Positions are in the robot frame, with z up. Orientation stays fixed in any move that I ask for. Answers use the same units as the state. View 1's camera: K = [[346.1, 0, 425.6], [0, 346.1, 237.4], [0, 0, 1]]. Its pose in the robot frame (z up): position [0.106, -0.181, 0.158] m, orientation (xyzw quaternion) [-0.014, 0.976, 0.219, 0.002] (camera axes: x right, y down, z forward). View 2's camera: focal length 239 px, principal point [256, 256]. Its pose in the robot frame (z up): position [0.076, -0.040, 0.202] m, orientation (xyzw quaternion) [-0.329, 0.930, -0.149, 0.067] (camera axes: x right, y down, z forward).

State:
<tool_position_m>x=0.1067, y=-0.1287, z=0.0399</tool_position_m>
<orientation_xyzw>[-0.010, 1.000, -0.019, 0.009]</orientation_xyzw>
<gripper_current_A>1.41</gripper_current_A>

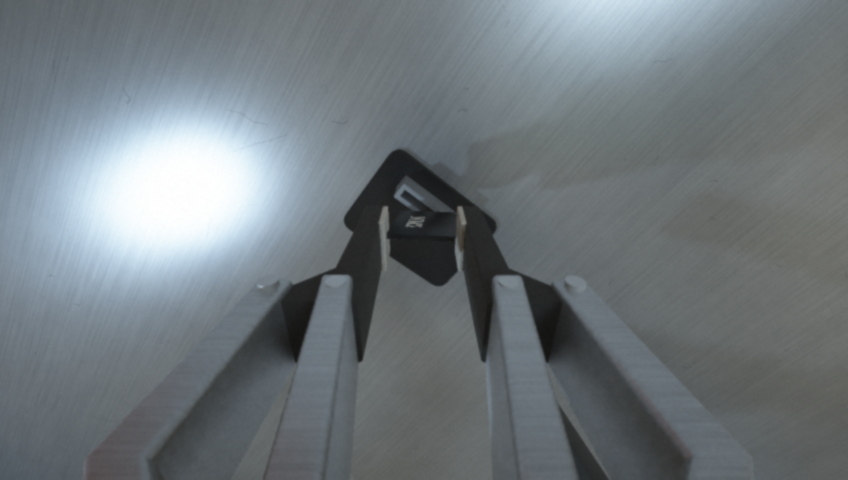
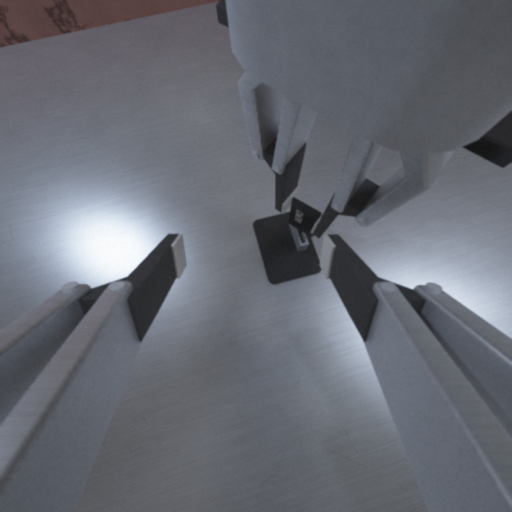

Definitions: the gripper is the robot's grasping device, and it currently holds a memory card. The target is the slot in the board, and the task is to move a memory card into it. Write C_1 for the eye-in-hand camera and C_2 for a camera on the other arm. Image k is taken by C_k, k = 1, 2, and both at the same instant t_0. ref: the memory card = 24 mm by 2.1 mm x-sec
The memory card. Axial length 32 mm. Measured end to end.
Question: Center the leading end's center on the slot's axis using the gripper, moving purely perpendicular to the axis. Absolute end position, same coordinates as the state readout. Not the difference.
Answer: x=0.1082, y=-0.1293, z=0.0399

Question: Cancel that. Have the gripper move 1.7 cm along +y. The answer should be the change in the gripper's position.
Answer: x=0.0000, y=0.0170, z=0.0000
